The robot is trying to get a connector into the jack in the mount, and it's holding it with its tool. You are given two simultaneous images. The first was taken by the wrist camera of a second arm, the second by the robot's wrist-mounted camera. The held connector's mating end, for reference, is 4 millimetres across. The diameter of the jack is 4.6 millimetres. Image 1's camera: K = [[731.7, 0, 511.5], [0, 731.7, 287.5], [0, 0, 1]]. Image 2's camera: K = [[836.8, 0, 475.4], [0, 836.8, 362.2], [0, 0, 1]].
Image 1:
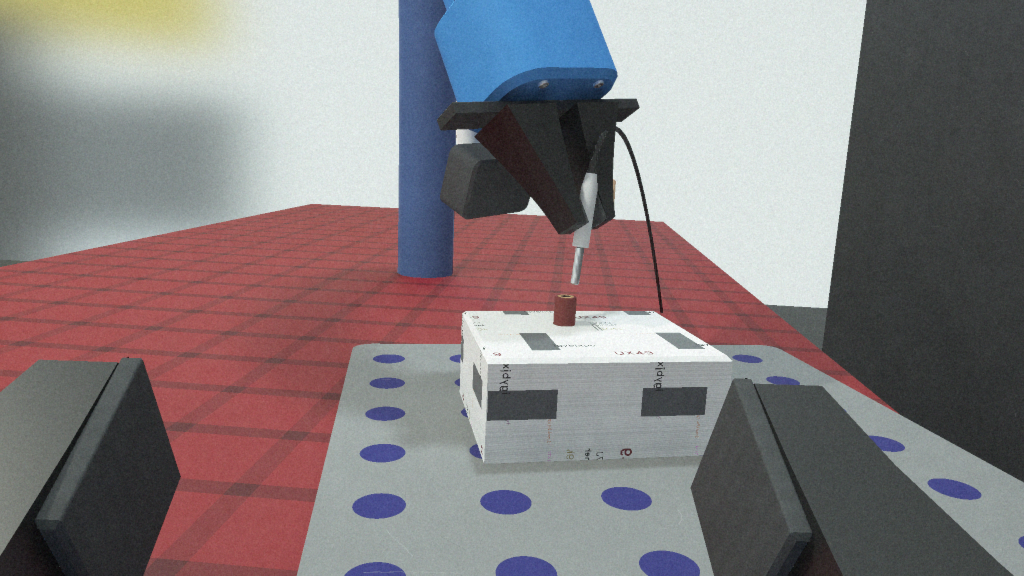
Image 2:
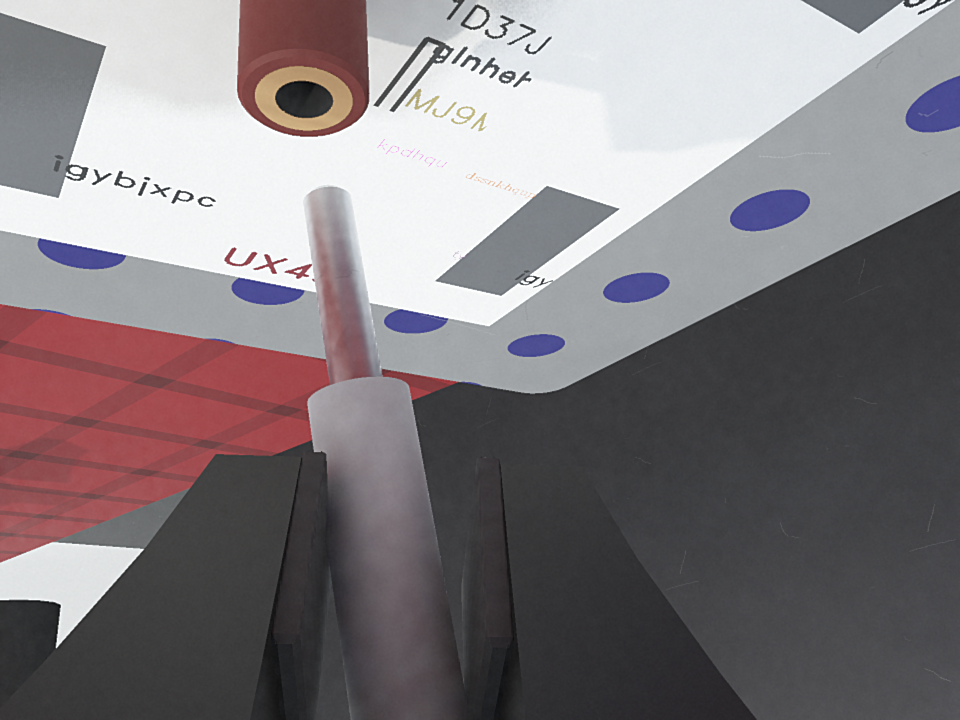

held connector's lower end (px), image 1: (574, 284)
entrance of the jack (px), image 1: (565, 296)
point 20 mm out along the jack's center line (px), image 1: (568, 254)
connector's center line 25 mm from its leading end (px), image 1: (582, 232)
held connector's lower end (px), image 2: (326, 194)
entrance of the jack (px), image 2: (304, 99)
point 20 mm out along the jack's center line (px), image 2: (304, 324)
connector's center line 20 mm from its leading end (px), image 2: (362, 421)
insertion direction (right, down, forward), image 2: [-0.08, -0.93, 0.37]
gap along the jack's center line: 6.3 mm
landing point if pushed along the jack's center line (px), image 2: (325, 131)
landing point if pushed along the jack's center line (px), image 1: (573, 297)

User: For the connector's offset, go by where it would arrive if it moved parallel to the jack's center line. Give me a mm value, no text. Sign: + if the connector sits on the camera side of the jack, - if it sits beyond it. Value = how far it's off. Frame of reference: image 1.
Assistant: 2.1

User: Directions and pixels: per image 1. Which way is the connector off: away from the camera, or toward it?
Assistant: toward

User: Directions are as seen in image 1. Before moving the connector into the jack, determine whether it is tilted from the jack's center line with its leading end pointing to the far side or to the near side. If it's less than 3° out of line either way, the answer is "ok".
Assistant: near side

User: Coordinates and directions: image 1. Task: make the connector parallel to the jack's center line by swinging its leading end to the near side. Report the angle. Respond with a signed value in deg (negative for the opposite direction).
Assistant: -5

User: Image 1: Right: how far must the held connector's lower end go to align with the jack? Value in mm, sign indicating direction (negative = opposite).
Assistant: -3.8

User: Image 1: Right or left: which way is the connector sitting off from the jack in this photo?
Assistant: right

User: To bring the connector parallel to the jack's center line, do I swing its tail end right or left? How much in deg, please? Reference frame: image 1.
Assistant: 5° left

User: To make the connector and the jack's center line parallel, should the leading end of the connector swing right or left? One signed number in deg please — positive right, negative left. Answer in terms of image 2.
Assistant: 7

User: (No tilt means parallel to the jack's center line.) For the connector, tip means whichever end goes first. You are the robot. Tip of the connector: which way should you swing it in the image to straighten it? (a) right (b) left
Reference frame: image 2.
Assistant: a
